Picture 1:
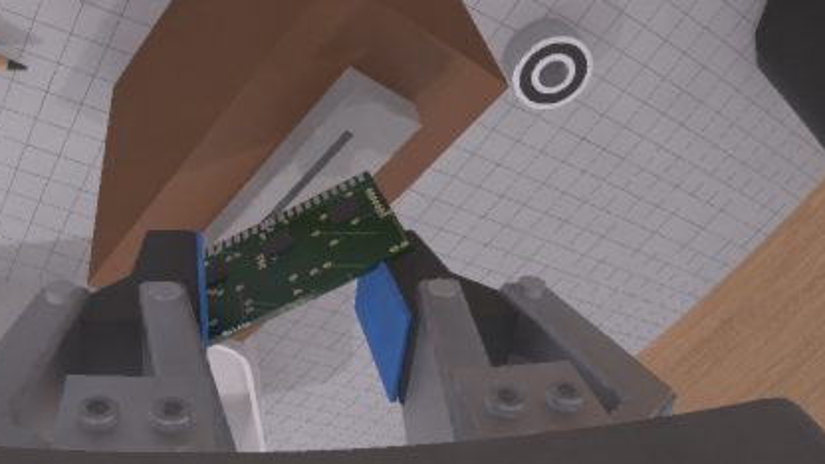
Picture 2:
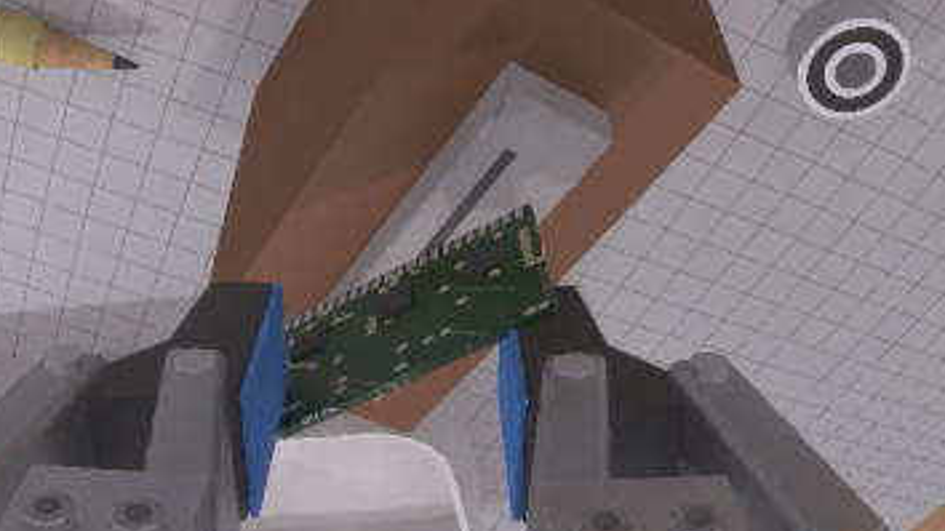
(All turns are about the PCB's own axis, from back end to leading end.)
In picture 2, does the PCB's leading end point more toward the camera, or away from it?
Away

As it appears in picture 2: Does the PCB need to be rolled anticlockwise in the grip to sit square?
No

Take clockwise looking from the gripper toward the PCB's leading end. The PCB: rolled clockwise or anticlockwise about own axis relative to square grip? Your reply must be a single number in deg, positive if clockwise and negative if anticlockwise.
-29
